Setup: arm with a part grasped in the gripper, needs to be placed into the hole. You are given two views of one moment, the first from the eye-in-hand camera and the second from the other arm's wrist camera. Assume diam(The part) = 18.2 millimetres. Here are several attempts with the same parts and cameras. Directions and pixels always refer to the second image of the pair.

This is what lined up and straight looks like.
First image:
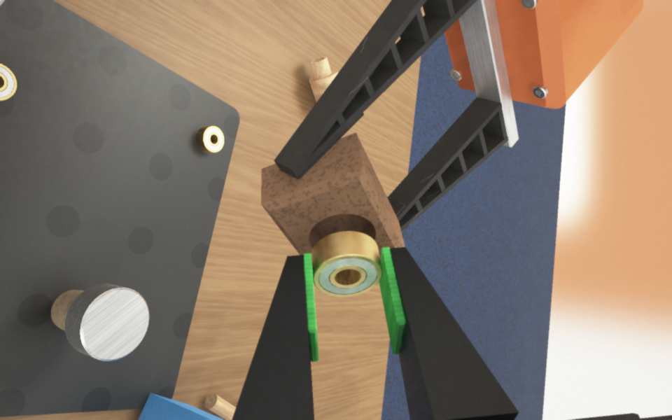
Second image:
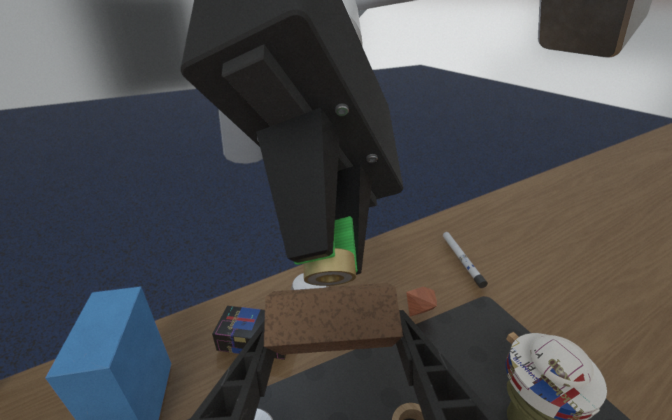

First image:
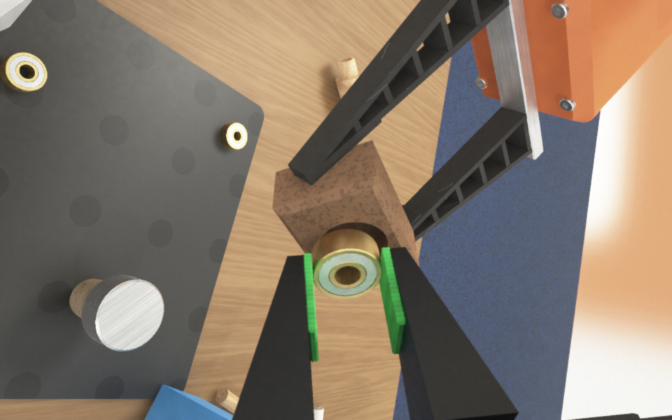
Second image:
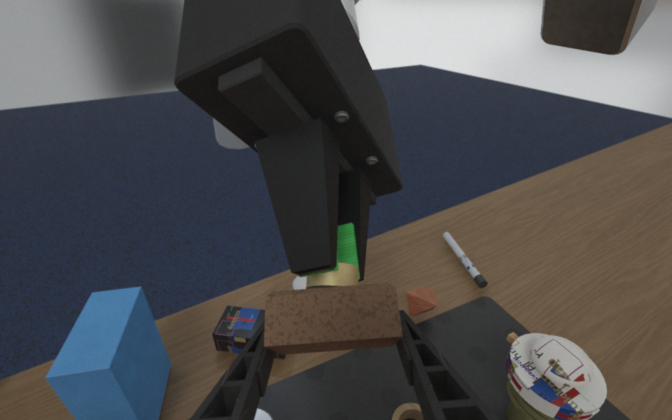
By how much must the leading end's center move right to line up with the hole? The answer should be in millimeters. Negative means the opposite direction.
-0.5

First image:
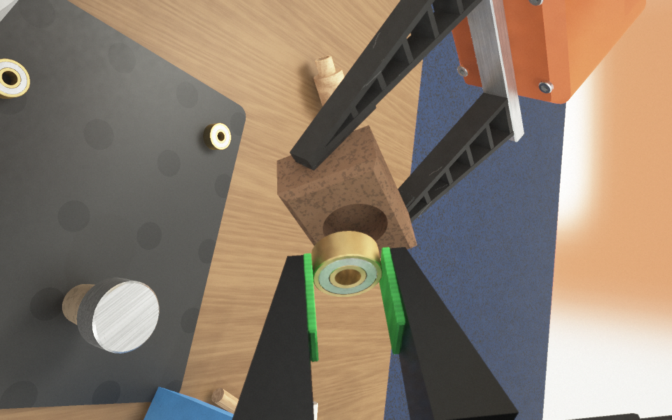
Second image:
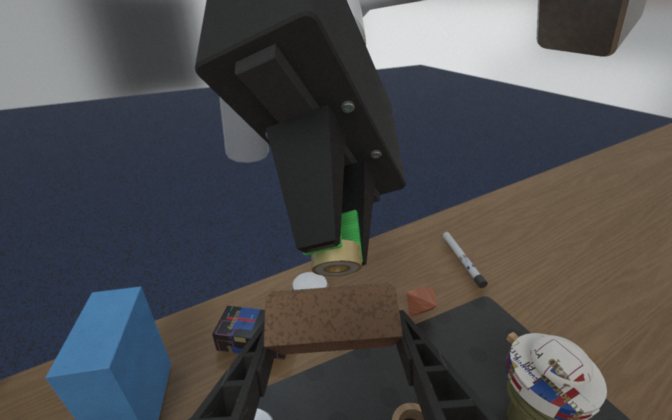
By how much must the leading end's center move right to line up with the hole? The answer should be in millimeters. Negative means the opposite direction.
-2.6

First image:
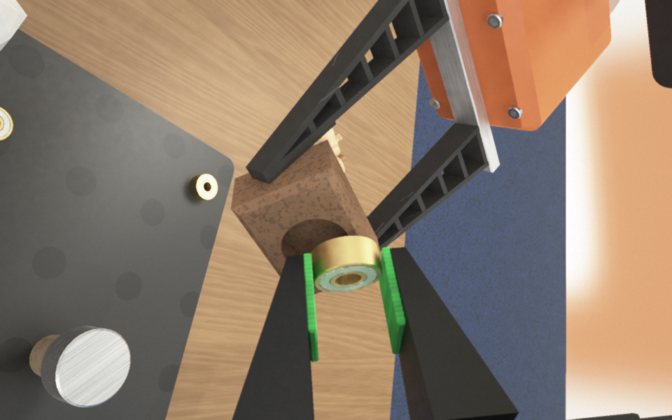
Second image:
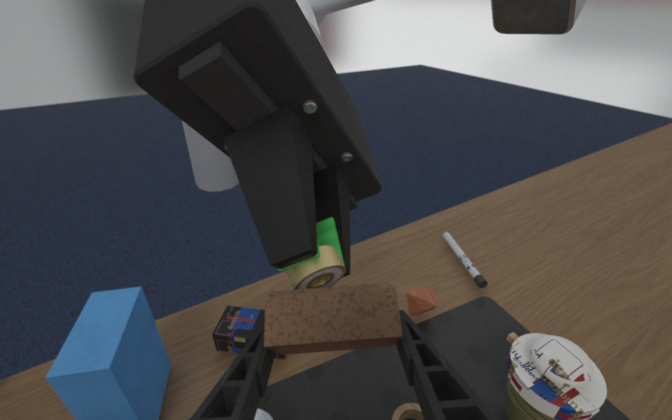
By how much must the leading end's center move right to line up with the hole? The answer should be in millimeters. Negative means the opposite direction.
+3.2

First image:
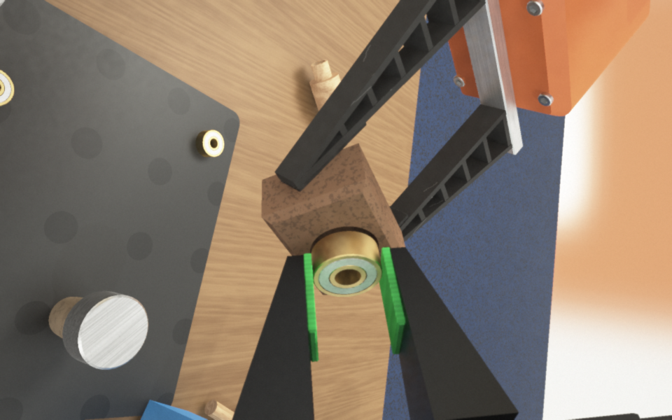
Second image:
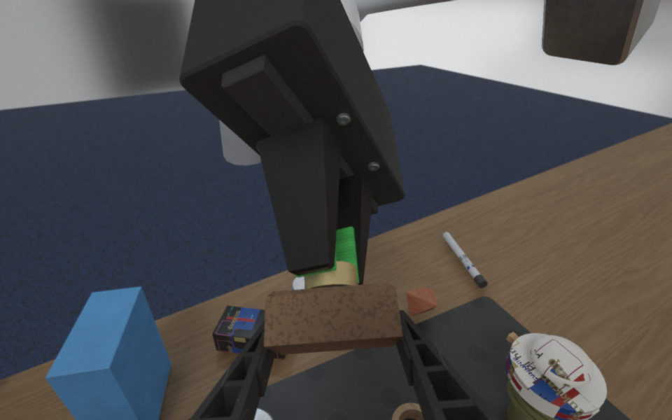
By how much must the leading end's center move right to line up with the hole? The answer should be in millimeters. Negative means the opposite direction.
-0.2
